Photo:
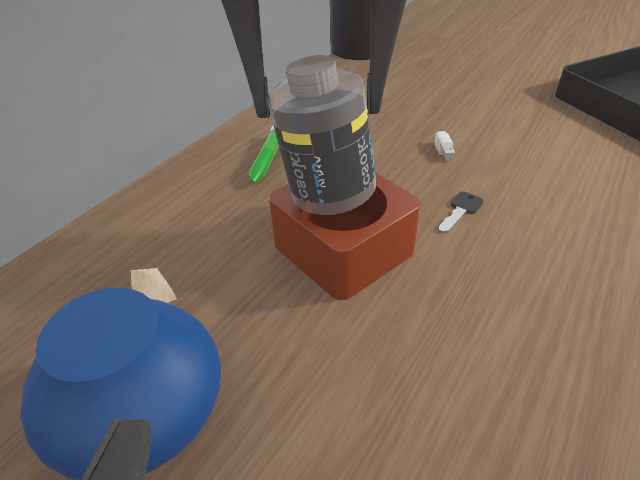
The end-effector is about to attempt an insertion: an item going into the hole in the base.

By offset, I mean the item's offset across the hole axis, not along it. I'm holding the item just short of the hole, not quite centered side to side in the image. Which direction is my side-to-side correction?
Rightward.

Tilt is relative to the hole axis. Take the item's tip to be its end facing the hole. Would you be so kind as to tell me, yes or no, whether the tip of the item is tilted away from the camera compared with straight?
No

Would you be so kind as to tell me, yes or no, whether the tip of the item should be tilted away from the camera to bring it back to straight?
Yes

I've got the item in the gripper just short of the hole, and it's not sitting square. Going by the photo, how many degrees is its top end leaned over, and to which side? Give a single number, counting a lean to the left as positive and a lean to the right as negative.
9°

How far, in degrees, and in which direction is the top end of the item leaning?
9° to the left
